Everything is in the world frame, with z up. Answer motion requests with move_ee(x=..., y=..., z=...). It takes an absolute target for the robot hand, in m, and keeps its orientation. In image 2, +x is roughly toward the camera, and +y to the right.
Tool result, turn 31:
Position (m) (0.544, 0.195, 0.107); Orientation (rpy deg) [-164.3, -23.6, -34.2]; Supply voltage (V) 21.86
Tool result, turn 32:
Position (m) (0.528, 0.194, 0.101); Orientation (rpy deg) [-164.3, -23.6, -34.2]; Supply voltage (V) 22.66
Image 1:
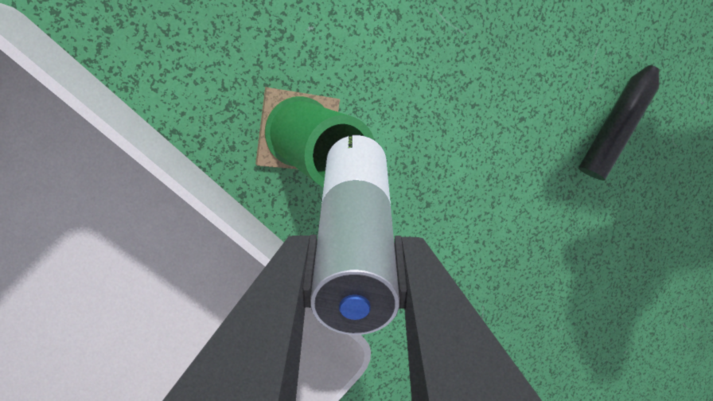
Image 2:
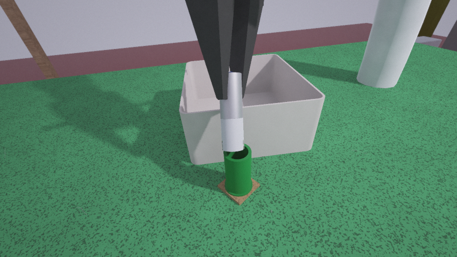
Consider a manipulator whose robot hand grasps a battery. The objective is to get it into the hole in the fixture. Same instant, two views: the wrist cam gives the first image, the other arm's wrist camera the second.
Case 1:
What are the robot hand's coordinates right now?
(0.528, 0.194, 0.101)
